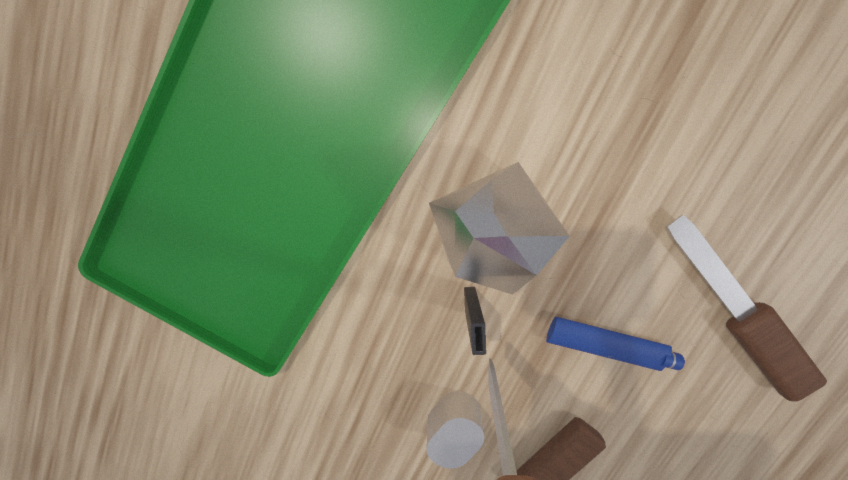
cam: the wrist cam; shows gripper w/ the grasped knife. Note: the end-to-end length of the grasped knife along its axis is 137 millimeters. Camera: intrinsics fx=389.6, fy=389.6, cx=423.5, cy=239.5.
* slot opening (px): [478, 339]
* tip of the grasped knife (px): [489, 367]
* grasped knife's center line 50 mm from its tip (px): [504, 444]
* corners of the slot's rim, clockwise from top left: [475, 327], [481, 326], [482, 351], [476, 351]
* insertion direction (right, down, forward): [0.03, -0.26, 0.97]
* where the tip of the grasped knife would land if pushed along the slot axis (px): [487, 360]
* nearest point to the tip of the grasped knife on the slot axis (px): [480, 346]
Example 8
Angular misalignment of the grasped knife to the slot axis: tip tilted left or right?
right
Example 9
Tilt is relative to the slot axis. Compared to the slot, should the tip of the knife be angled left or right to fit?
Left.
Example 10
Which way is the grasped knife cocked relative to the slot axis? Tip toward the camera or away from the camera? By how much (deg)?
away, 3 degrees
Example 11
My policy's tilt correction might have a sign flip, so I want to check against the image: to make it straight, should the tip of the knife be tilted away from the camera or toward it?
The tip should be tilted toward the camera.
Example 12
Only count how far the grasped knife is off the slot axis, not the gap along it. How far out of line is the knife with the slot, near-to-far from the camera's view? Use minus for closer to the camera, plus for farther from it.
+12 mm
